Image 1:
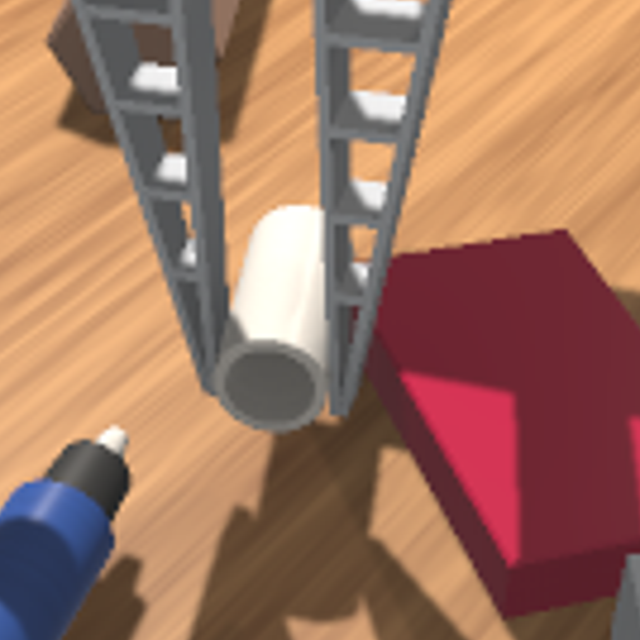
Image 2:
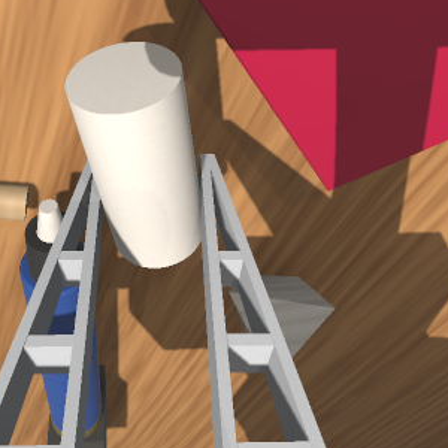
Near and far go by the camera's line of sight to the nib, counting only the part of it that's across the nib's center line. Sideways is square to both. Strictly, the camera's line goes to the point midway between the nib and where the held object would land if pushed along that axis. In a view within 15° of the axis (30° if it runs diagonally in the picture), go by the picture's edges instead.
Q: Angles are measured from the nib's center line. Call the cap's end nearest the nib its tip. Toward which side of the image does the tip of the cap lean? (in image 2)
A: Right

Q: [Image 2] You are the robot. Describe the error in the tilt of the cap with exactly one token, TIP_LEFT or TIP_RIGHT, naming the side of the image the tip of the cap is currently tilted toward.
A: TIP_RIGHT

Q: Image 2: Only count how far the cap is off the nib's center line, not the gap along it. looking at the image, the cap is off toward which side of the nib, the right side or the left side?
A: the right side

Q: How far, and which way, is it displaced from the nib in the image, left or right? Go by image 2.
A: 20.6 mm right

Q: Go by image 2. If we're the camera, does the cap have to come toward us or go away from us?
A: away from us

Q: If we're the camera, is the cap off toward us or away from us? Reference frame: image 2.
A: toward us
